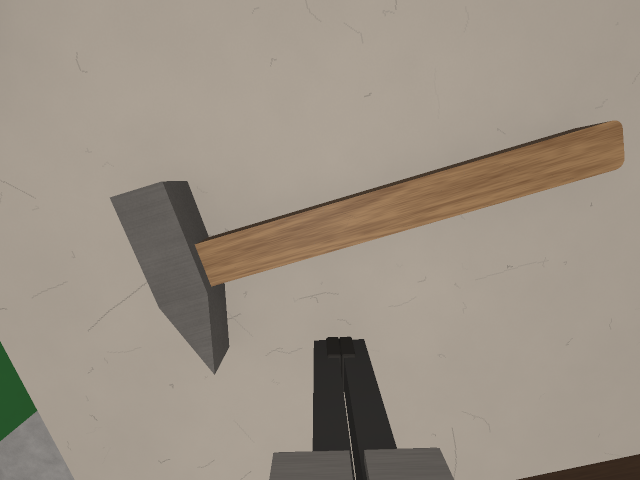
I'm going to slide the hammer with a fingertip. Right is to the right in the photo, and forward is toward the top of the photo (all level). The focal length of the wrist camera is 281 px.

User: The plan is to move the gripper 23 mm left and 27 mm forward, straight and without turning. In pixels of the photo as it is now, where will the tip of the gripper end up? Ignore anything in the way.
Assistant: (292, 305)

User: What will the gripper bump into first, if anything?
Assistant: Nothing

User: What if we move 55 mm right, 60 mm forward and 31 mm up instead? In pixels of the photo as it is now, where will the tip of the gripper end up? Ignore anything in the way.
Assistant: (500, 256)

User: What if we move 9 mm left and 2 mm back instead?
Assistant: (320, 357)

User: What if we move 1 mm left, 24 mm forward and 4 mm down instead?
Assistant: (337, 306)

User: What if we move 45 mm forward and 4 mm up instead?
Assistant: (340, 273)

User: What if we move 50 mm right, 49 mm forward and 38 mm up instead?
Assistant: (494, 293)
